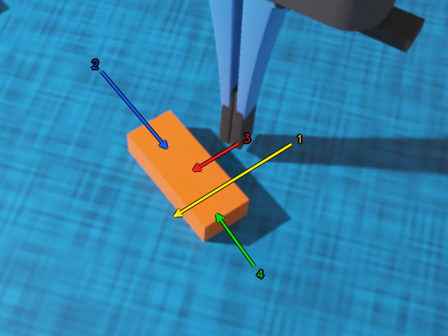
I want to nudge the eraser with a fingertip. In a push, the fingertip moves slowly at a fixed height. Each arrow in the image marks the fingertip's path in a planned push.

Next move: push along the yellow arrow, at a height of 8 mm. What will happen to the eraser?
It slides, and turns clockwise by about 55° (seen from above).
